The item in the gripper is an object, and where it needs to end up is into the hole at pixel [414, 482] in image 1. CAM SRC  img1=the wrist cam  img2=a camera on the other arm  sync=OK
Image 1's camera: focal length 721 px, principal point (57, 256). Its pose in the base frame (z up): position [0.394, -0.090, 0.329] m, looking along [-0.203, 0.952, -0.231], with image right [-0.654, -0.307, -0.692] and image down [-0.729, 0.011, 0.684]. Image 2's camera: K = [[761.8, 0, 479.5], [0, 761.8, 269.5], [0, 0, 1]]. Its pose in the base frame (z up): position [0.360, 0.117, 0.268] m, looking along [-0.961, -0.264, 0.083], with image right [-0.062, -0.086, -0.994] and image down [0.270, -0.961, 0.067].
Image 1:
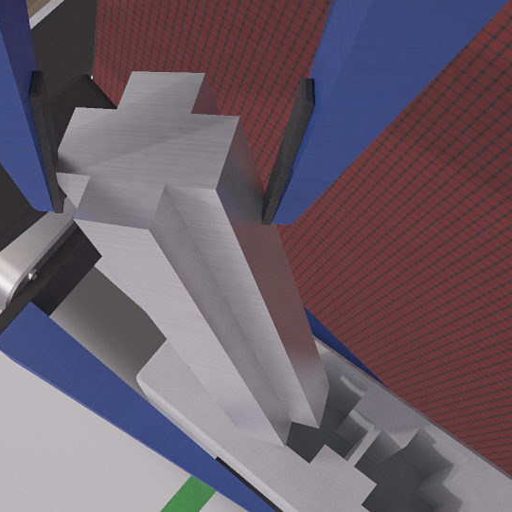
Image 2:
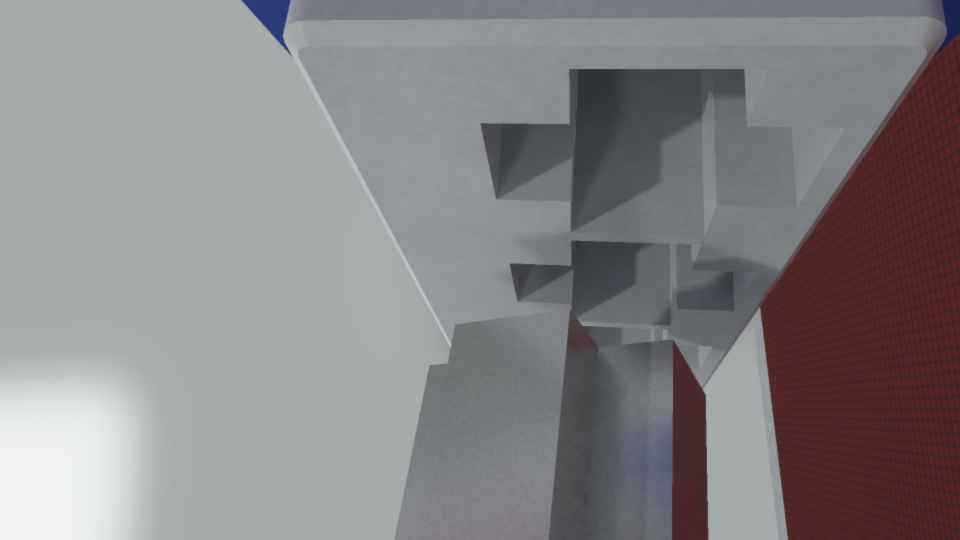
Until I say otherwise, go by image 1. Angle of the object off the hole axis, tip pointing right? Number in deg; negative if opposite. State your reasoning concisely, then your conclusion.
Tip at (275, 395)
50 mm back along its center line: (239, 328)
If it were straight, that would be at (284, 350)
The difference has a component of 42.0 px left
At about 4.67 px/mm, that's 42.0 / 4.67 = 9.0 mm
Its rear end leans asin(9.0 / 50) = 10° that way, so its tip points right
Answer: 10
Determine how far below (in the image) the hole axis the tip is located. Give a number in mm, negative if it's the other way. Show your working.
Tip at (275, 395), hole at (414, 482)
Gap along the axis ≈ 14.6 mm
Pushed straight in, it lands at (273, 404)
Its miss has a component of 82.4 px up in the image
Scale that way ≈ 3.6 px/mm
Offset = 82.4 / 3.6 = 22.9 mm
Answer: -22.9
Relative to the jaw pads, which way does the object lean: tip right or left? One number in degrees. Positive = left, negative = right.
-18
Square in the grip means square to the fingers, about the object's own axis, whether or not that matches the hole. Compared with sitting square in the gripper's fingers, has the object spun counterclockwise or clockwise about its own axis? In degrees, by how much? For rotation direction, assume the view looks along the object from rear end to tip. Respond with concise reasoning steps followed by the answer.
Across its tip, its midline runs from (229, 383) to (324, 407)
Square in the fingers, that would run from (227, 395) to (325, 394)
So it's rolled about 15° clockwise
Answer: 15 deg clockwise
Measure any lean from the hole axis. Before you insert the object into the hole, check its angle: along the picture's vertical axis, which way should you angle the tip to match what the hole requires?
Up
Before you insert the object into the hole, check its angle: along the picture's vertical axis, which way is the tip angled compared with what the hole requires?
Down
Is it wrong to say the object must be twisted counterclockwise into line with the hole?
Yes
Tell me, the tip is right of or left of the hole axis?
Left
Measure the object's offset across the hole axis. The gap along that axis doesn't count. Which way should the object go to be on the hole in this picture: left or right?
right
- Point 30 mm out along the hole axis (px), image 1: (440, 471)
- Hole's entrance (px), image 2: (614, 353)
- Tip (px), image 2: (564, 379)
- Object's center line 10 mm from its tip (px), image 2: (555, 471)
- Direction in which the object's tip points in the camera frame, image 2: [0.14, -0.83, 0.54]
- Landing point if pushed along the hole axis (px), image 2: (570, 252)
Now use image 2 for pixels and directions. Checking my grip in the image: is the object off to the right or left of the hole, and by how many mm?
Left, 6.3 mm
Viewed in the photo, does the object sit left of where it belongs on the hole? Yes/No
Yes
